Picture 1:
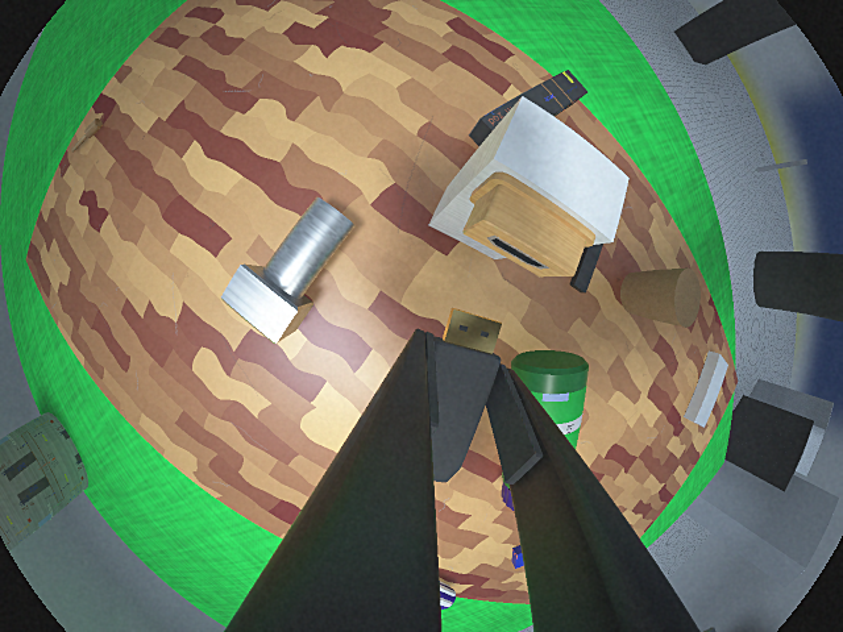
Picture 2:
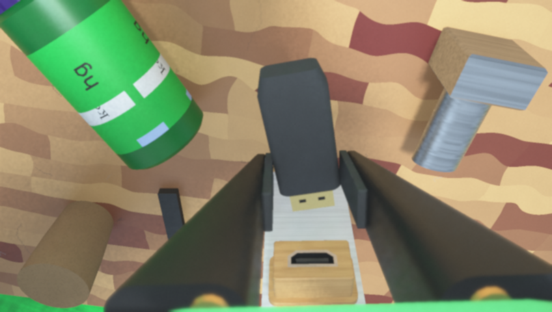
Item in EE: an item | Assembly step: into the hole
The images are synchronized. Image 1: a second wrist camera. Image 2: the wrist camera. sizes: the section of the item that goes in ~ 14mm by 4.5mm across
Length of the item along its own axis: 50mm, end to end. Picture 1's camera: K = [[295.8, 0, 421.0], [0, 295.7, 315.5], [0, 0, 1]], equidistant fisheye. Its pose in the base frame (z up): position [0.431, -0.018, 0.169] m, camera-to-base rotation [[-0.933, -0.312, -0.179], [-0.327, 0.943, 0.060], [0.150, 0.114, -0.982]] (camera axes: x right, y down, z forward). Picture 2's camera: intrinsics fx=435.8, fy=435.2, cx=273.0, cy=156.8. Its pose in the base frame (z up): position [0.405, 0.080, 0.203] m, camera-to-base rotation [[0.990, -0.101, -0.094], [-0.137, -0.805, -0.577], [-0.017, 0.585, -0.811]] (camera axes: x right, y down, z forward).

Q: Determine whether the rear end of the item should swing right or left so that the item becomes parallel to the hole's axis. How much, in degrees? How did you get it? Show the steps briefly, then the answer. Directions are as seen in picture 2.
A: Tip at (313, 204)
50 mm back along its center line: (288, 67)
If it were straight, that would be at (315, 65)
The difference has a component of 27.2 px left
At about 3.74 px/mm, that's 27.2 / 3.74 = 7.3 mm
Its rear end leans asin(7.3 / 50) = 8° that way, so its tip points right
Answer: 8 degrees right
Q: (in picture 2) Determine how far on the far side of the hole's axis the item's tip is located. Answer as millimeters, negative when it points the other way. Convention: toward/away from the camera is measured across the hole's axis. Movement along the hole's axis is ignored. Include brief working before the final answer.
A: Picture 2: tip at (313, 204), hole at (312, 258)
Picture 1: tip at (476, 314), hole at (516, 253)
Let g be the gap along the axis, d the offset away from picture 2's camera, and s the offset to the right in picture 2
s ≈ 0.0 mm
In picture 2 it looks 17.5 mm out along the axis: 0.66 g + 0.75 d = 17.5
In picture 1 it looks 19.2 mm out along the axis: 0.96 g + 0.25 d - 0.12 s = 19.2
Solving: g = 18.1 mm, d = 7.4 mm
Answer: 7.4
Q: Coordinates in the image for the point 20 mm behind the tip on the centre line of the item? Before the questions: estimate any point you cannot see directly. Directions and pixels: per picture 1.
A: (454, 384)
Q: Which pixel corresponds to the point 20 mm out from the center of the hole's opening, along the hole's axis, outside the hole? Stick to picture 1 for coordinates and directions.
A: (484, 326)
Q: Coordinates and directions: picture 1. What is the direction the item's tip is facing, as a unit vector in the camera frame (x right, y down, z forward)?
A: [0.28, -0.96, -0.07]
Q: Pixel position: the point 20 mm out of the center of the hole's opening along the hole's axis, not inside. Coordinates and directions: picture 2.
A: (313, 215)
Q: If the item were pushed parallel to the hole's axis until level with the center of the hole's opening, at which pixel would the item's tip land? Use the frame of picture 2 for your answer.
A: (312, 242)
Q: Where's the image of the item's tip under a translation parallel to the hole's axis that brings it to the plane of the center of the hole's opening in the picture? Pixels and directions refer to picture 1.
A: (502, 254)
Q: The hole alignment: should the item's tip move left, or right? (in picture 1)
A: right
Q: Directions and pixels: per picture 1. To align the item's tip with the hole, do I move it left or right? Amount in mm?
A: 3.2 mm right
